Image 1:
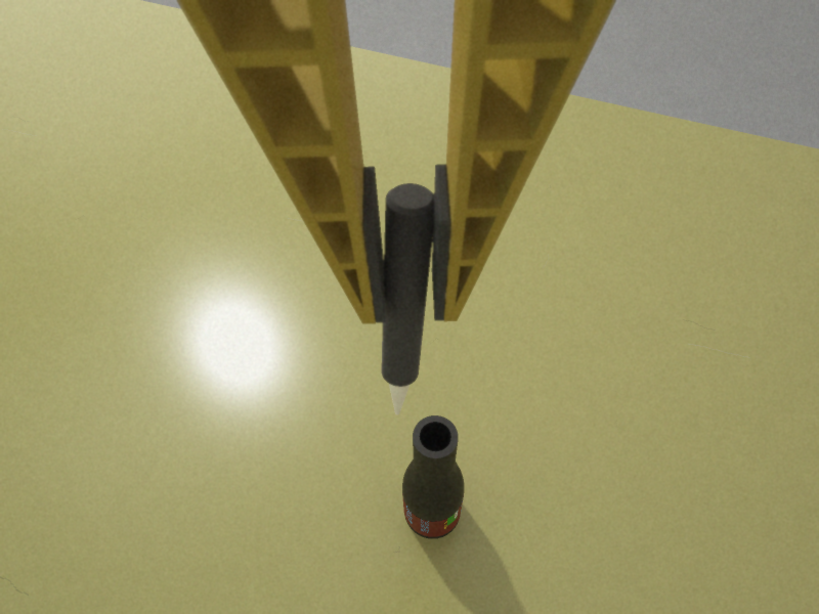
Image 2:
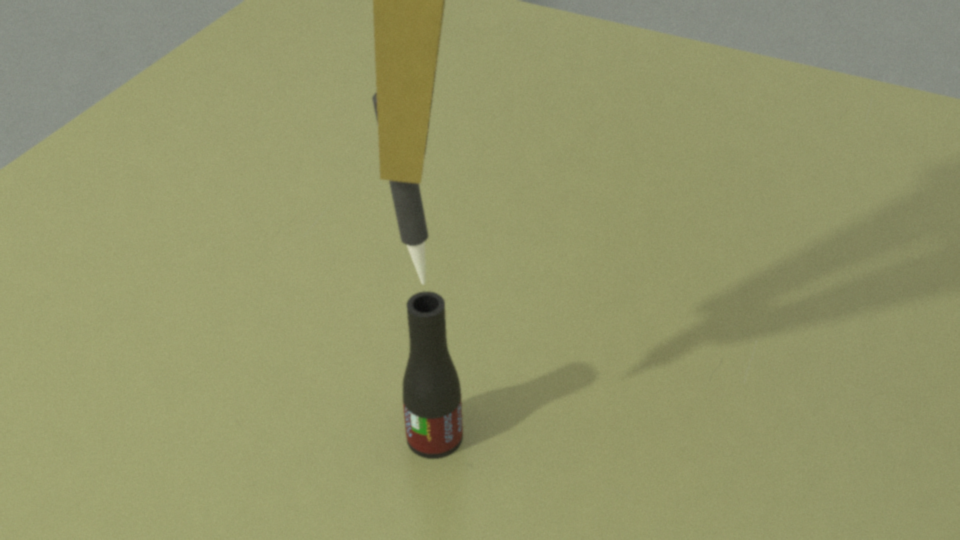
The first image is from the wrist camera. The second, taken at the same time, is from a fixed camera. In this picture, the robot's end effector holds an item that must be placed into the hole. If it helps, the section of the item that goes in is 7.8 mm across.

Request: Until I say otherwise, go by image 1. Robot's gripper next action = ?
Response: Swing the item's upper end 4° left and 6° closer to the camera, pivoting on its tip. Move the item 12.6 mm right and 1.6 mm farther from the camera. Then slide it straight in.
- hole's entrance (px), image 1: [435, 436]
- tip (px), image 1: [397, 412]
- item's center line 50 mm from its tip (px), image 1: [404, 307]
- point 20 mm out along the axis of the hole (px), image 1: [436, 411]
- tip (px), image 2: [423, 283]
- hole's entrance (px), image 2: [425, 304]
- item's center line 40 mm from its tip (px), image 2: [407, 199]
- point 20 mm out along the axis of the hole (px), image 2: [423, 268]
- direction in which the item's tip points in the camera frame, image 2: [0.12, 0.80, 0.58]
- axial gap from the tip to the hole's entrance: 22.8 mm
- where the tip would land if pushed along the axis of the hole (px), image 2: [426, 324]
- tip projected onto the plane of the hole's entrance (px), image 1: [399, 441]
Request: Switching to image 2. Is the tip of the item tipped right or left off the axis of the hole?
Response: right
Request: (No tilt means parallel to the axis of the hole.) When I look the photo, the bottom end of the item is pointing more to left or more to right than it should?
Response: right
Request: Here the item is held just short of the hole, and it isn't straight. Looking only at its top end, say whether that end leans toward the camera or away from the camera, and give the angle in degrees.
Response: Away from the camera, 5°
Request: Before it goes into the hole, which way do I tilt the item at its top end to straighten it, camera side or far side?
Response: Camera side
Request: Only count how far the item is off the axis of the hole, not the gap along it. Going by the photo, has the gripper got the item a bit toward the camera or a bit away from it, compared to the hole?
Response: A bit toward the camera, 12.7 mm.
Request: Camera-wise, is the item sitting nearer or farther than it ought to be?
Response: nearer
